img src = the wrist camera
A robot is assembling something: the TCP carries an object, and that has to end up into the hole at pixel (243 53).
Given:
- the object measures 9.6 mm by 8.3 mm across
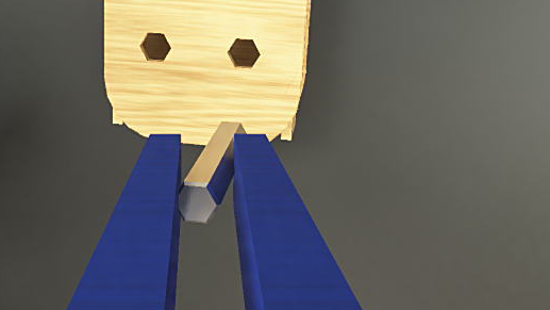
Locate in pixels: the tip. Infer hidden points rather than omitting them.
[231, 137]
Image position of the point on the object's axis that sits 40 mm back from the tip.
[198, 198]
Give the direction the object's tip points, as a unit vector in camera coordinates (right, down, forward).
[0.20, -0.25, 0.95]
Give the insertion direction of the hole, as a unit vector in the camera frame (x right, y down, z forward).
[0.20, -0.25, 0.95]
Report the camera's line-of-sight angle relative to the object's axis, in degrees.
20°
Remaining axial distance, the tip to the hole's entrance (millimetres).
Can't tell exactly when looking along the axis: roughly 18 to 39 mm. A look from the side would settle it.
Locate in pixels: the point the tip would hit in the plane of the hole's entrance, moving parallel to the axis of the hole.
[248, 104]
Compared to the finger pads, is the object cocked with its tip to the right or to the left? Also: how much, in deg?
Right, 12°
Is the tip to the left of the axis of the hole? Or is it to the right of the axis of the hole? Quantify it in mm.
Right, 1.8 mm
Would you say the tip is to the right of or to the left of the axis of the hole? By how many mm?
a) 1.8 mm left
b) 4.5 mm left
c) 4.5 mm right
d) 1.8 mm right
d
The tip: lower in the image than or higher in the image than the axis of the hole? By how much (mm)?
Lower, 15.2 mm
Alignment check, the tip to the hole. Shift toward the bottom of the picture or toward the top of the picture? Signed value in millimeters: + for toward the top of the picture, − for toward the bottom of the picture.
15.2
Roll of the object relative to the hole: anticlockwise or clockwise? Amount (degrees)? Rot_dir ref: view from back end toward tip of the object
Anticlockwise, 2°
